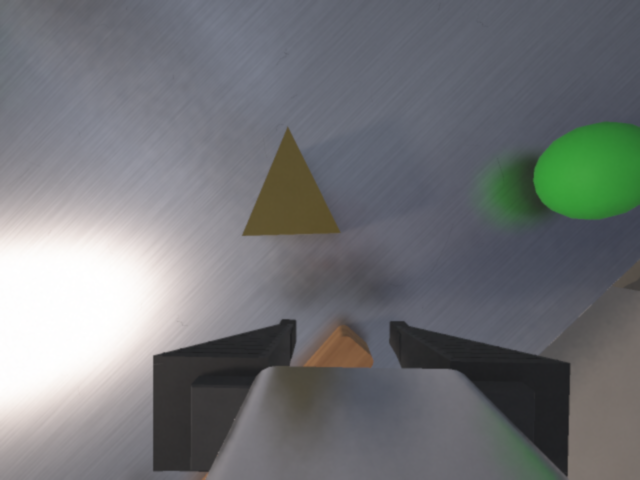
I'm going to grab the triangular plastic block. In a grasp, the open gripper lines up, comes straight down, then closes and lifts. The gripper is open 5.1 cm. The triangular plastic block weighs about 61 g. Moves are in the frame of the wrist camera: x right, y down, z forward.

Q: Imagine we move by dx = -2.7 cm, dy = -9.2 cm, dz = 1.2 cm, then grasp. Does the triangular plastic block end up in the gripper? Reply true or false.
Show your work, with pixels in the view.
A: Open fingertips: [252, 171] and [338, 171]
Their height above the table: 2.6 cm
Way in: clear.
The fingers overlap it by 1.8 cm from their tips.
Width at the pads: 2.3 cm
Once gripped, the pads press on it about 25° from head-on.
Weight: about 61 g
Center of mass: [294, 203], 1.8 cm horizontally from the middle of where it's gripped
The pads can hold that.
Answer: true

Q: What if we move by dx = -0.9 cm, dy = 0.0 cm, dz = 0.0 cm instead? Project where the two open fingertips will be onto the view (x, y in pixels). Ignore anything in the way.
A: [281, 331] and [373, 332]

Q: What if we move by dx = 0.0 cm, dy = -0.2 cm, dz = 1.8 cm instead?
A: [298, 319] and [381, 320]

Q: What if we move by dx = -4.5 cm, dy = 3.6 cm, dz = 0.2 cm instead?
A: [216, 395] and [307, 397]
